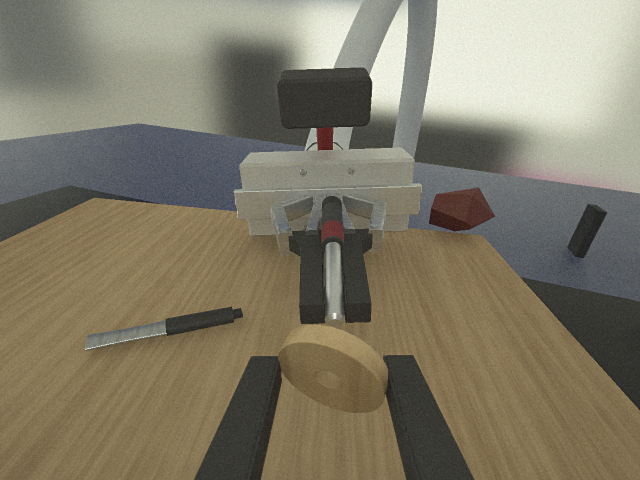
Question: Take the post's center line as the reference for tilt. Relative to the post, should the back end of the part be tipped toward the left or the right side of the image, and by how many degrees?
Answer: Toward the right side, 20.0 degrees
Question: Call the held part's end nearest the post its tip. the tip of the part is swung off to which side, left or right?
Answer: right
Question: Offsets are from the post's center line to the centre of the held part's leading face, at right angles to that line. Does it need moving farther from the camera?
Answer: Yes.
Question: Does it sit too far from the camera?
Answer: No.
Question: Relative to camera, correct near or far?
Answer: Far
